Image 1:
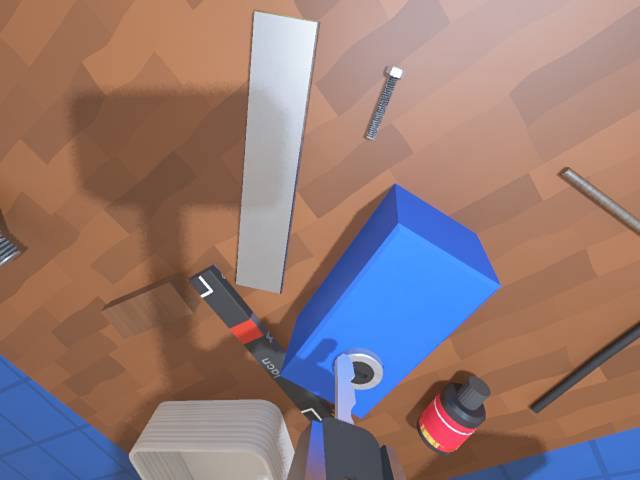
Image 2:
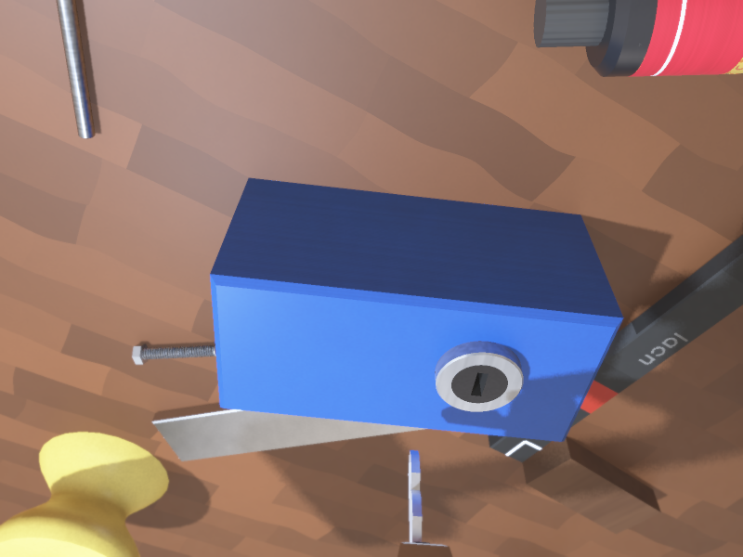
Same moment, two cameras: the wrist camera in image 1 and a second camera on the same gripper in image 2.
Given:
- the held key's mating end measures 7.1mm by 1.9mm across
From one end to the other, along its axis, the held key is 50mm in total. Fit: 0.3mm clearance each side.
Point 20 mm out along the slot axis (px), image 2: (488, 457)
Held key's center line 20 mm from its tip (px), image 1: (346, 402)
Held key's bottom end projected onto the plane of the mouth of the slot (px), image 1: (347, 336)
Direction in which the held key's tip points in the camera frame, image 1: [0.03, -0.52, 0.85]
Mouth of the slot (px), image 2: (479, 384)

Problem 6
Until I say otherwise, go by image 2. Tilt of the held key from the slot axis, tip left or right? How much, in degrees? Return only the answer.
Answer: 1° left
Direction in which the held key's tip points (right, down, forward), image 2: [0.03, -0.52, 0.85]
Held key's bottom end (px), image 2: (413, 453)

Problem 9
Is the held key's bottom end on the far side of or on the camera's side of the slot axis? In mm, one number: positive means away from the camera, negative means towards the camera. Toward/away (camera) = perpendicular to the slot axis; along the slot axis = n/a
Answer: 10.8

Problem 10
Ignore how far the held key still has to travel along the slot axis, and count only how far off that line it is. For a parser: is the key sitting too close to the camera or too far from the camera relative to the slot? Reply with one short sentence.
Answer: It is too far from the camera.
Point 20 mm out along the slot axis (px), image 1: (355, 413)

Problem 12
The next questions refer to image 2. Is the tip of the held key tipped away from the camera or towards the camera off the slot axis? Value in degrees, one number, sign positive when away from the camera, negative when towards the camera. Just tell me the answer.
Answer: 7

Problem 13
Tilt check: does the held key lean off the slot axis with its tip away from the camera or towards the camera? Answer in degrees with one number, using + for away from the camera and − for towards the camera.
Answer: 7
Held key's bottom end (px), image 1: (344, 356)

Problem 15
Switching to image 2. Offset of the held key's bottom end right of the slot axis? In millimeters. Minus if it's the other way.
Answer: -16.3

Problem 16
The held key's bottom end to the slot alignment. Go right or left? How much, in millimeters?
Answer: 16.3 mm right
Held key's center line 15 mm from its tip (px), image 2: (415, 507)
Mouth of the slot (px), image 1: (358, 372)
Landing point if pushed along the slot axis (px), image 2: (413, 417)

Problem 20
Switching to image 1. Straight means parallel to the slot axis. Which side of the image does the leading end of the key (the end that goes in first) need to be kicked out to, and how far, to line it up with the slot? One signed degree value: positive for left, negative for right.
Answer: -6°

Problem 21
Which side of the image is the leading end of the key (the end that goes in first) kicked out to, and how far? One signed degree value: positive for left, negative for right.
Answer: 6°

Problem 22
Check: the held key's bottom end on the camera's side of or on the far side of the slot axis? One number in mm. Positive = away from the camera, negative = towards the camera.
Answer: -18.6
